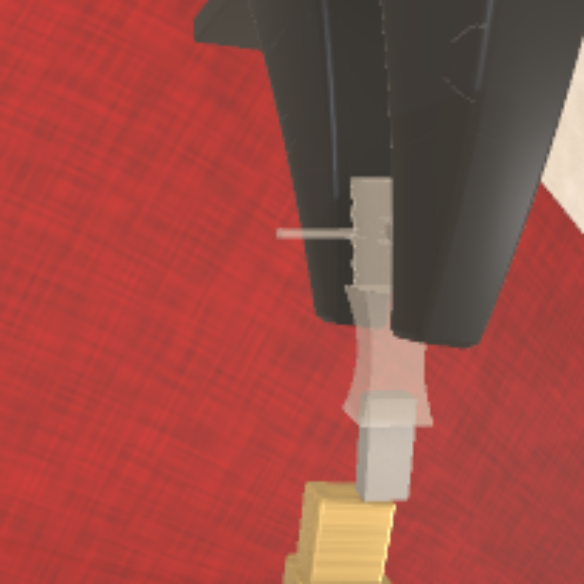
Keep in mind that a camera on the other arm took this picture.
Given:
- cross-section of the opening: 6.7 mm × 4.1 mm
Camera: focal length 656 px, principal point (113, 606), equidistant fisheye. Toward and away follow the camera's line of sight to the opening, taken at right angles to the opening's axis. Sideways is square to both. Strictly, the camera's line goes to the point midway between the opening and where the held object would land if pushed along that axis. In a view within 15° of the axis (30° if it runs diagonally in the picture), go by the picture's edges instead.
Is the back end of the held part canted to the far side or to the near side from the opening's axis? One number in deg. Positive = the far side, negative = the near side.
-7.5

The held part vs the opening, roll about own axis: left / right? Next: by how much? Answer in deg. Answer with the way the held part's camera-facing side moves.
Can't tell exactly from this view: somewhere between 9.0° left and 20.0° right. I'd look again from closer, or from another side.

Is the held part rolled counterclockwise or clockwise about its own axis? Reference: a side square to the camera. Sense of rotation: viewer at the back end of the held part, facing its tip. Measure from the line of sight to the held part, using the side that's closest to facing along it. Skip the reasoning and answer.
counterclockwise

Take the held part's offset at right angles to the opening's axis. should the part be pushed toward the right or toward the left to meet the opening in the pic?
toward the left

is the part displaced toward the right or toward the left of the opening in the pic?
toward the right

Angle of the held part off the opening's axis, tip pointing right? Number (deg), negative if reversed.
3.3

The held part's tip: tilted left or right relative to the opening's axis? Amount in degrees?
right, 3.3°

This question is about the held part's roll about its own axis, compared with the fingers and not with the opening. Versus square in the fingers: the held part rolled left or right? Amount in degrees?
Can't tell exactly from this view: somewhere between 23.0° left and 6.0° right. A closer look or another angle would help.
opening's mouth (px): (349, 491)
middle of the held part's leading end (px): (381, 495)
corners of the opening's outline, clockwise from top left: (323, 485), (366, 487), (376, 497), (331, 495)
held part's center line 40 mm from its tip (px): (390, 188)
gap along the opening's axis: 0.8 mm
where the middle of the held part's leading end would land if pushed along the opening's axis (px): (380, 501)
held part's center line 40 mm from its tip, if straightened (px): (409, 194)
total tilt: 8.2°
